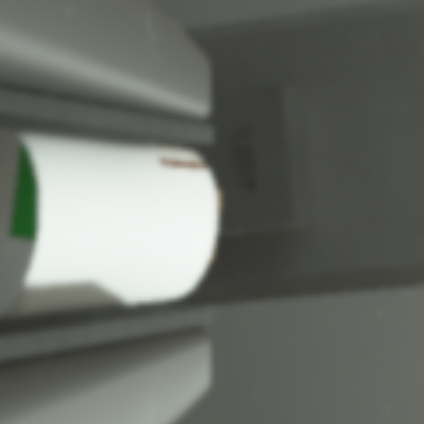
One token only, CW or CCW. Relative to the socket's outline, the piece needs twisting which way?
CCW
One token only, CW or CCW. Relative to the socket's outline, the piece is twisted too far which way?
CW
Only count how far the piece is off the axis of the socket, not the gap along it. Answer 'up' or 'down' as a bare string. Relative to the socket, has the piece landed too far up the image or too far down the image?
down
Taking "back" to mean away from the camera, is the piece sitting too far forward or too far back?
too far forward
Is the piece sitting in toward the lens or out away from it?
in
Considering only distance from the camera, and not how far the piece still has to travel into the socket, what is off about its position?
It is too close to the camera
